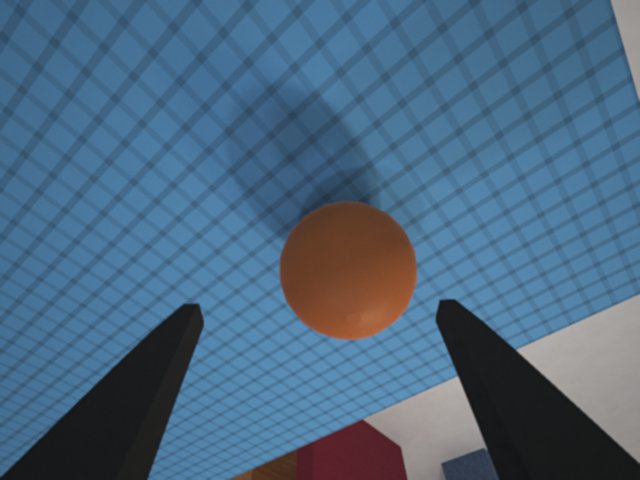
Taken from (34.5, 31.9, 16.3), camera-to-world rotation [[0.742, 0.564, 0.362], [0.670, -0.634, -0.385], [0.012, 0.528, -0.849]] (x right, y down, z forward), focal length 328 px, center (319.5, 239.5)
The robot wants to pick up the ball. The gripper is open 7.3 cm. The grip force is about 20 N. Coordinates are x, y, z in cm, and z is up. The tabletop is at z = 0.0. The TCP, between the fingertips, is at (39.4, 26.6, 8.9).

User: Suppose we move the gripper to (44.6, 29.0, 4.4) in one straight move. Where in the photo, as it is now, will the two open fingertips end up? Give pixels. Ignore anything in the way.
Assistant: (358, 268) and (518, 265)

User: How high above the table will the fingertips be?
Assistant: 4.4 cm

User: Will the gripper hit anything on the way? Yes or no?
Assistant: Yes

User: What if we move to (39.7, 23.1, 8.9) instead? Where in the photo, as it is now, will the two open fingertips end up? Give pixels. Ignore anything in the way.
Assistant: (157, 371) and (363, 368)

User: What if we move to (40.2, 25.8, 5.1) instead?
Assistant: (235, 267) and (407, 265)

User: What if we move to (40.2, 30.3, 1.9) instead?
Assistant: (305, 166) and (464, 164)
